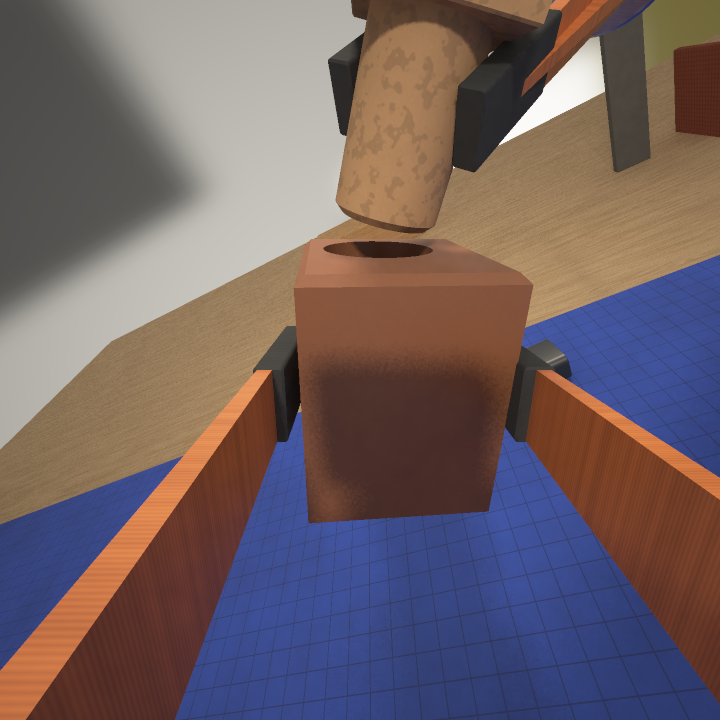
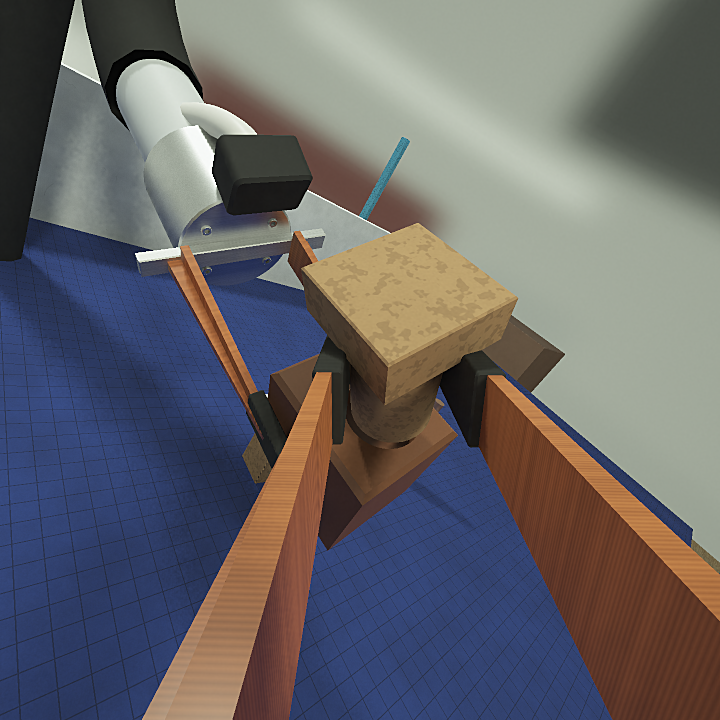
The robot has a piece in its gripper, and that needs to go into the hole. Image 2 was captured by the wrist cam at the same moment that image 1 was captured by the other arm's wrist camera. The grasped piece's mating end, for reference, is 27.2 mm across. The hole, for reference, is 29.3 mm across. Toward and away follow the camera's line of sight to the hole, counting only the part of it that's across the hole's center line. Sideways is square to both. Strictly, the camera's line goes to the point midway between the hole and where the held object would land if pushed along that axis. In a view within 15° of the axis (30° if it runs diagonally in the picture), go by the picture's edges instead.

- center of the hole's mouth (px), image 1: [377, 248]
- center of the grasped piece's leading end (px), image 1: [383, 219]
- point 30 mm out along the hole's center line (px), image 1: [381, 118]
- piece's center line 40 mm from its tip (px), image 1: [429, 29]
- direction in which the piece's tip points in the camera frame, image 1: [-0.21, 0.83, 0.52]
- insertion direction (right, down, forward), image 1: [-0.01, 0.91, 0.41]
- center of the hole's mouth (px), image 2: [383, 411]
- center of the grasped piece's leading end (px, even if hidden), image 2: [390, 409]
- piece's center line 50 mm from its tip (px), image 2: [403, 300]
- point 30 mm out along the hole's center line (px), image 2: [411, 361]
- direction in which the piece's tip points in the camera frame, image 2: [0.00, 0.62, 0.78]
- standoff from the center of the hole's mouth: 7.2 mm
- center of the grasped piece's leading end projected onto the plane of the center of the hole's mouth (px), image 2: [384, 419]
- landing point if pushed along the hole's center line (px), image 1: [383, 246]
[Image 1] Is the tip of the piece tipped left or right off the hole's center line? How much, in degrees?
left, 12°
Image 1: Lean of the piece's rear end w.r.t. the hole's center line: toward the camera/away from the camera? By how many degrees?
toward, 7°
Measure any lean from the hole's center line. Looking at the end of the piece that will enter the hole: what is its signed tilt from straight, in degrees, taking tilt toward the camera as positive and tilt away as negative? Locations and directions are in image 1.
-7°
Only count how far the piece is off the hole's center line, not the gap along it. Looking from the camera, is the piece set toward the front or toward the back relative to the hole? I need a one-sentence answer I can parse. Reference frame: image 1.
It is set toward the back.
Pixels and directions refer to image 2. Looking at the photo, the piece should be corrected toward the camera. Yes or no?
No
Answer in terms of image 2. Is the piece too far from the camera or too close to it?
Too close to the camera, by 2.8 mm.
